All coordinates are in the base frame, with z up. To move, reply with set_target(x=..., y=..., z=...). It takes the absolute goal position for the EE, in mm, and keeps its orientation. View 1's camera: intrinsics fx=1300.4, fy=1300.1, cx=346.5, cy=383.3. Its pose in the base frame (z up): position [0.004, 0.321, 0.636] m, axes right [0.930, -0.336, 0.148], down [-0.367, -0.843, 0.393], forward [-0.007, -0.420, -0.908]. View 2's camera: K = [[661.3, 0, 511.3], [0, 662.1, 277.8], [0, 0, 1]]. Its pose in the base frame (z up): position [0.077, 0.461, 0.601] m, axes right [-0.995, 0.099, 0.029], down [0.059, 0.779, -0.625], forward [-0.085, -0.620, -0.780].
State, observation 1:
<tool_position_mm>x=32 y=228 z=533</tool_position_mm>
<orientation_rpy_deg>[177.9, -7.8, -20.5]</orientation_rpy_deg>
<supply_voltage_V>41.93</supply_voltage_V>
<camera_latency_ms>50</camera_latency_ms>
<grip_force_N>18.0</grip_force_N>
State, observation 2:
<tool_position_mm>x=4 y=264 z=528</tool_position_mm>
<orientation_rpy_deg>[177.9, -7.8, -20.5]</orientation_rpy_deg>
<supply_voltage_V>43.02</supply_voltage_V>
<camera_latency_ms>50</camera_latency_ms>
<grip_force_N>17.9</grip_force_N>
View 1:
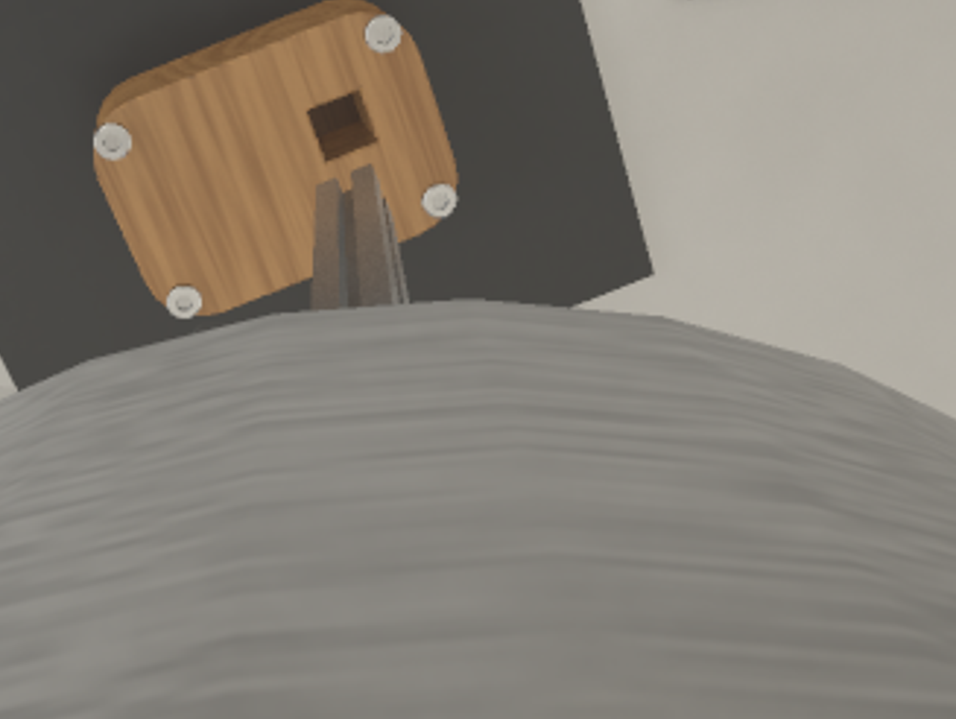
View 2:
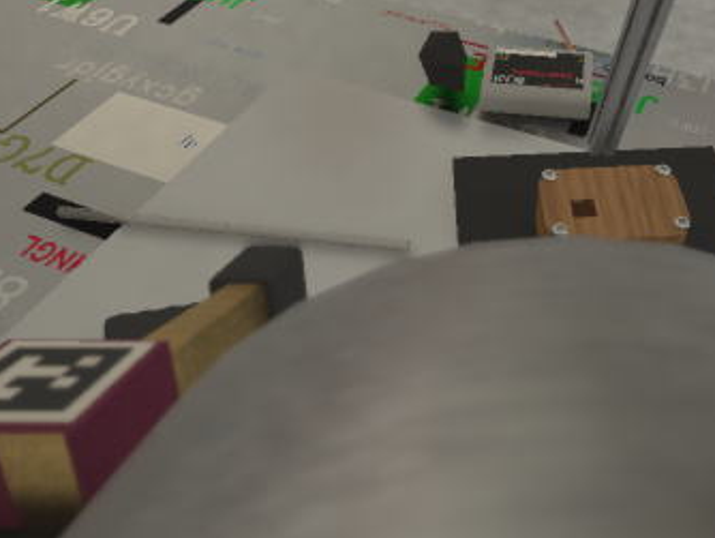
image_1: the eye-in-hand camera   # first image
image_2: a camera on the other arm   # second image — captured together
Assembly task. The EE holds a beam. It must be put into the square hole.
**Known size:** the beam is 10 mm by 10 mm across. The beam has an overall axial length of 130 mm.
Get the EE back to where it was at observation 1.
set_target(x=32, y=228, z=533)

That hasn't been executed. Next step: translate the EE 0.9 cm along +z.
set_target(x=4, y=264, z=537)
